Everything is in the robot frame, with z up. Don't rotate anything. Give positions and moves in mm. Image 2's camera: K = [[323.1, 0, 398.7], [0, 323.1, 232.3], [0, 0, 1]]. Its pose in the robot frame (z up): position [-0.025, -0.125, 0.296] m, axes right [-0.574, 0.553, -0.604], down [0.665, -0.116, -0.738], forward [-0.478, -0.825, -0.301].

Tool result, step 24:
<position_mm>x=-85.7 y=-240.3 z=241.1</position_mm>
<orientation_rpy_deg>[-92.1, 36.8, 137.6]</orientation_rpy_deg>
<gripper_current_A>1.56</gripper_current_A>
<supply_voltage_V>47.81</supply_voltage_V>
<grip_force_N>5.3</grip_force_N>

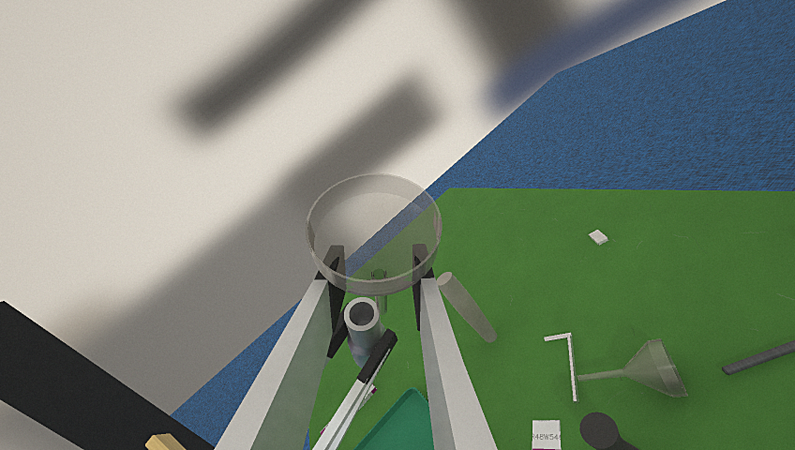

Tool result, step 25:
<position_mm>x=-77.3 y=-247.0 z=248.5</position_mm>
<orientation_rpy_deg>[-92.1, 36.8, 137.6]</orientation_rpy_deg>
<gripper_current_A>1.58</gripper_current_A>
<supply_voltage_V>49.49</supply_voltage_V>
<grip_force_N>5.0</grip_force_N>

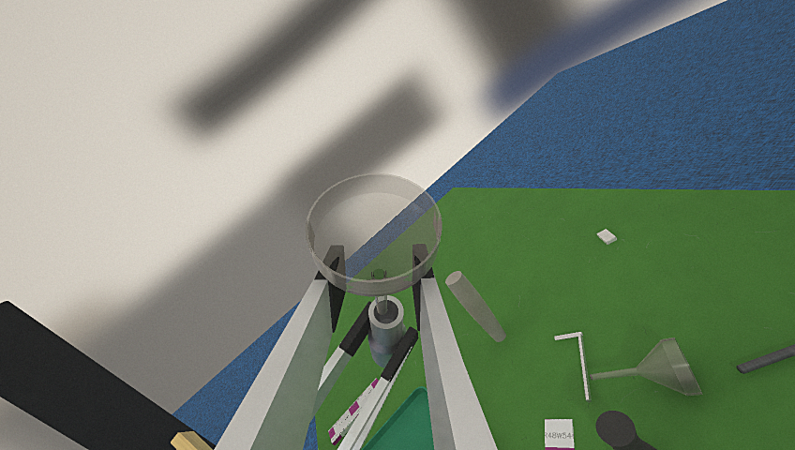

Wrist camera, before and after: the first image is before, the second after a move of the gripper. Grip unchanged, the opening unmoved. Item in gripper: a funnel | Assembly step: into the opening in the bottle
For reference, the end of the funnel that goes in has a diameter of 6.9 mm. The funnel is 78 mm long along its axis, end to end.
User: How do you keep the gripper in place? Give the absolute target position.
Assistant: x=-77.3 y=-247.0 z=248.5
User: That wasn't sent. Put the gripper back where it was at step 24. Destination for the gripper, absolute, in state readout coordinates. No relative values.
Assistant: x=-85.7 y=-240.3 z=241.1
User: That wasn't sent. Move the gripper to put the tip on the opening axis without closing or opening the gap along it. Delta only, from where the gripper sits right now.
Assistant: x=-0.5 y=1.4 z=-1.6
